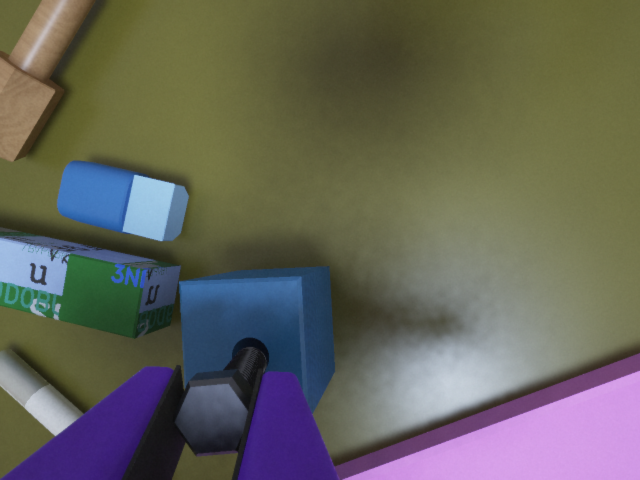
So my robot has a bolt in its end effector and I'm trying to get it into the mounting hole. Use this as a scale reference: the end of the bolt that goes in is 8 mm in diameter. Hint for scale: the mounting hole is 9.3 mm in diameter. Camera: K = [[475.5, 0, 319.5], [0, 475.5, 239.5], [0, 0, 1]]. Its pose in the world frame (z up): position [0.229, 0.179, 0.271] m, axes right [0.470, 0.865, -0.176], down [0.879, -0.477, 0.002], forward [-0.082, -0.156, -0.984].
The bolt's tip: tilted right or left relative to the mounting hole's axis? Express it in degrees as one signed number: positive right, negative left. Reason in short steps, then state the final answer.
Tip at (250, 363)
30 mm back along its center line: (220, 408)
If it were straight, that would be at (195, 407)
The difference has a component of 23.8 px right
At about 5.45 px/mm, that's 23.8 / 5.45 = 4.4 mm
Its rear end leans asin(4.4 / 30) = 8° that way, so its tip points left
Final answer: -8
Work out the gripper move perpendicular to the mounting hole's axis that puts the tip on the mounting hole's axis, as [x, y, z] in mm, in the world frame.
[-1.2, 0.0, 0.0]
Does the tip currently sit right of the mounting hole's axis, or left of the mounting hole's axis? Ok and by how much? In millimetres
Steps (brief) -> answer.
Tip at (250, 363), mounting hole at (250, 356)
Gap along the axis ≈ 1.6 mm
Pushed straight in, it lands at (252, 361)
Its miss has a component of 2.5 px right
Scale that way ≈ 4.01 px/mm
Offset = 2.5 / 4.01 = 0.6 mm
Final answer: Right, 0.6 mm
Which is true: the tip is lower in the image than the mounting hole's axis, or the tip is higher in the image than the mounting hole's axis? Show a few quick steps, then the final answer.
Tip at (250, 363), mounting hole at (250, 356)
Gap along the axis ≈ 1.6 mm
Pushed straight in, it lands at (252, 361)
Its miss has a component of 4.3 px down in the image
Scale that way ≈ 4.18 px/mm
Offset = 4.3 / 4.18 = 1.0 mm
Final answer: Lower
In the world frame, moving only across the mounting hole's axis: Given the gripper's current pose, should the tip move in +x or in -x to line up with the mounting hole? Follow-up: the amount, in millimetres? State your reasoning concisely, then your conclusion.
Move right ≈ -0.6 mm, along [0.48, 0.88, 0.00]
Move down in the image ≈ -1.0 mm, along [0.88, -0.48, 0.00]
x: -0.6 × 0.48 + -1.0 × 0.88 = -1.2 mm
Final answer: -x, 1.2 mm
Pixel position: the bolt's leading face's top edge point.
(250, 346)
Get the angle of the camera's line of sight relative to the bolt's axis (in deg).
18°
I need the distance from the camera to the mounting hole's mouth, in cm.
11.8 cm
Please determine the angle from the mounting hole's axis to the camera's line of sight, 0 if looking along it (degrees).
23°
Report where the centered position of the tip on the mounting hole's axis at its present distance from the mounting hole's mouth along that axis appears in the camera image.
(248, 358)
